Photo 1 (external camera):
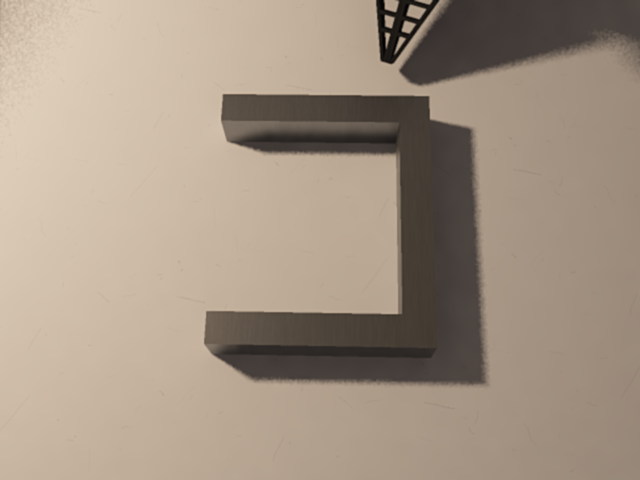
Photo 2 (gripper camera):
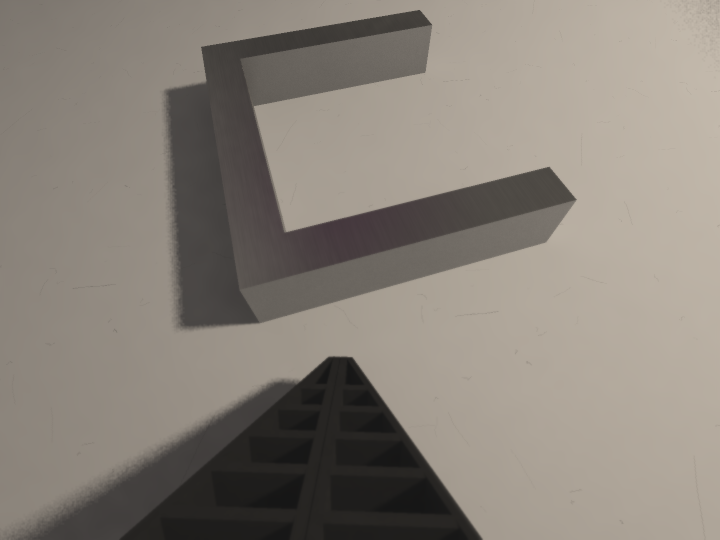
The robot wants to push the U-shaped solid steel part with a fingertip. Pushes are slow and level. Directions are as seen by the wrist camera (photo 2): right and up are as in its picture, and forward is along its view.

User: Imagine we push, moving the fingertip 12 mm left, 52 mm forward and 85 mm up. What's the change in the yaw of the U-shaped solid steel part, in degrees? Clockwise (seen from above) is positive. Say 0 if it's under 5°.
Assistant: 0

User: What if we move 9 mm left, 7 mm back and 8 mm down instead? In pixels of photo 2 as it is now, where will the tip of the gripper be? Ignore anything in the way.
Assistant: [310, 402]

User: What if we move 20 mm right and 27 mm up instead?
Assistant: [397, 296]
